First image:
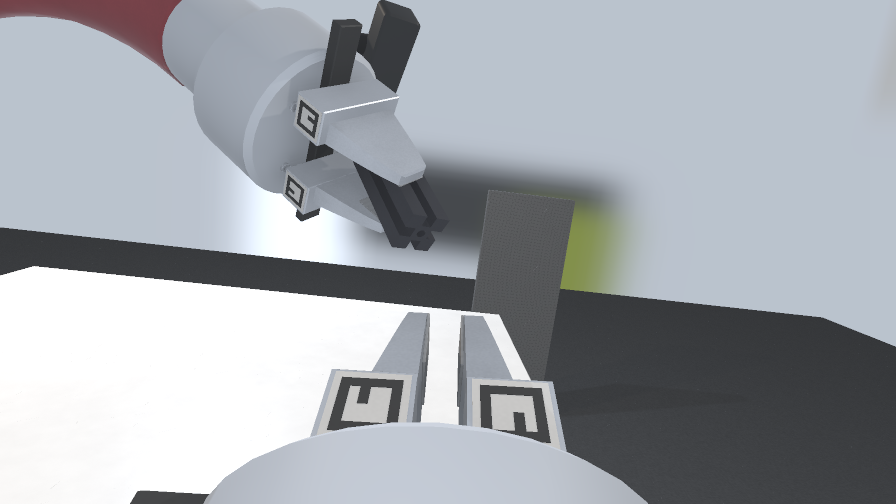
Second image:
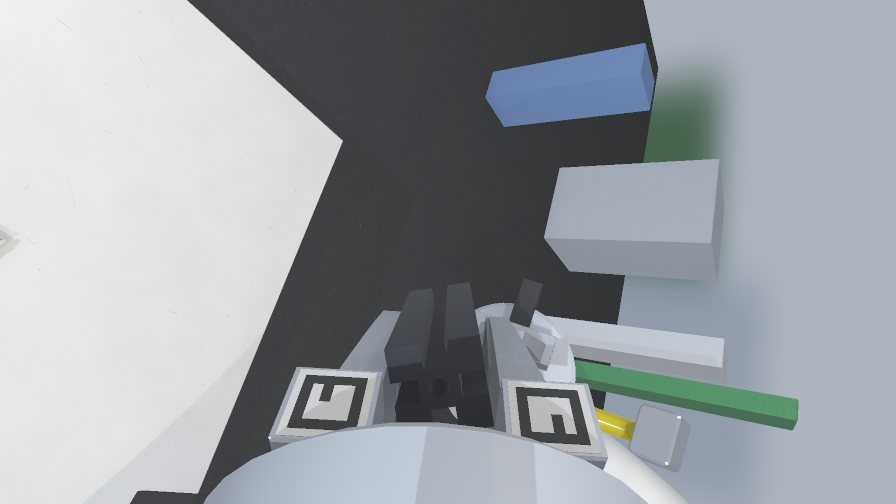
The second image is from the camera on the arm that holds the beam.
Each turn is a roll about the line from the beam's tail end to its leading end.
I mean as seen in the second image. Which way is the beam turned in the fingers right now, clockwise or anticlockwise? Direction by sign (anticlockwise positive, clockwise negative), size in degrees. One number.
+13
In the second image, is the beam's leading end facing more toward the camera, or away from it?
away
